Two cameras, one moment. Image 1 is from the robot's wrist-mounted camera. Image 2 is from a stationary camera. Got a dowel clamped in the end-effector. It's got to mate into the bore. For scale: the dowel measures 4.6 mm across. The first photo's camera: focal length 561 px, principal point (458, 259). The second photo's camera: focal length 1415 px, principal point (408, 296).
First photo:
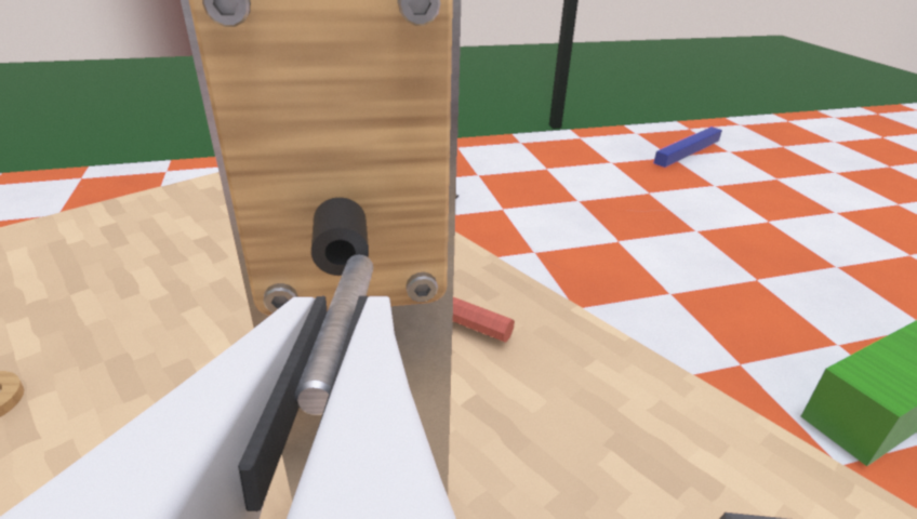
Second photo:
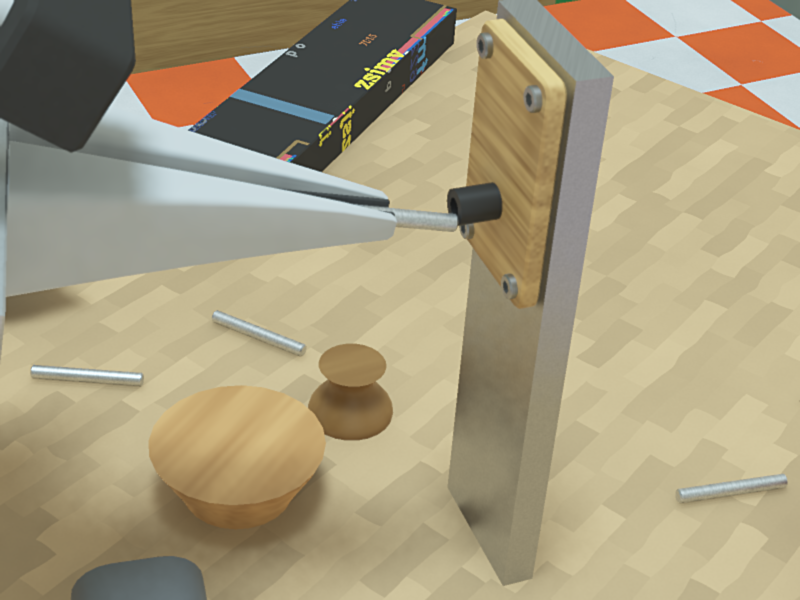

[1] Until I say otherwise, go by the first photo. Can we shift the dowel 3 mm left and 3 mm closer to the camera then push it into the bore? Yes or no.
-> No. Swing the dowel's rear end 9 deg right and 10 deg farther from the camera, pivoting on its tip. Then make that move, and push it straight in.
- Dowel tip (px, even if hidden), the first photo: (360, 266)
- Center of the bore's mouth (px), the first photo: (340, 252)
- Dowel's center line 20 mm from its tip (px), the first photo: (341, 322)
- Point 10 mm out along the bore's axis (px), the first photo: (340, 286)
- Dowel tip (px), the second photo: (455, 223)
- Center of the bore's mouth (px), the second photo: (454, 207)
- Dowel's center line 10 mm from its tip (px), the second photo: (418, 219)
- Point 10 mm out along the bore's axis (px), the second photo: (417, 213)
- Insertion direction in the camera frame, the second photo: [0.93, -0.17, 0.32]
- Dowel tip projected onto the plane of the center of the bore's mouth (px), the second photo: (457, 222)
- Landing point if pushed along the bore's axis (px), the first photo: (360, 264)
